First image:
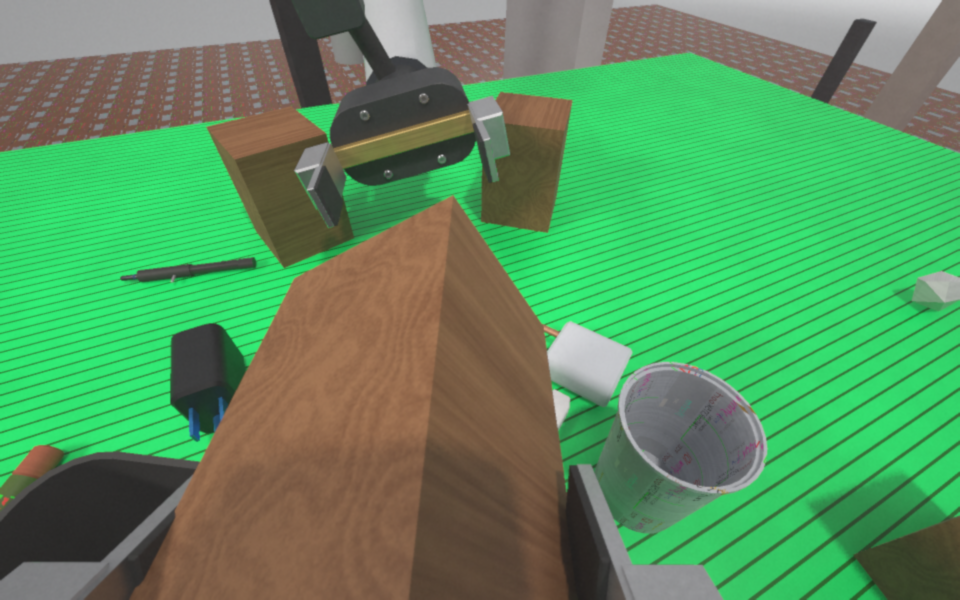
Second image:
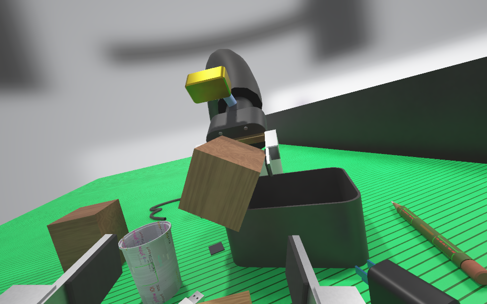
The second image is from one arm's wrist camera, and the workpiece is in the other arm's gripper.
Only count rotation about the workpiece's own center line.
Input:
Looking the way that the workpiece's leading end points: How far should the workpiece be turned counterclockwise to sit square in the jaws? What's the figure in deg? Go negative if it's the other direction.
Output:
-30
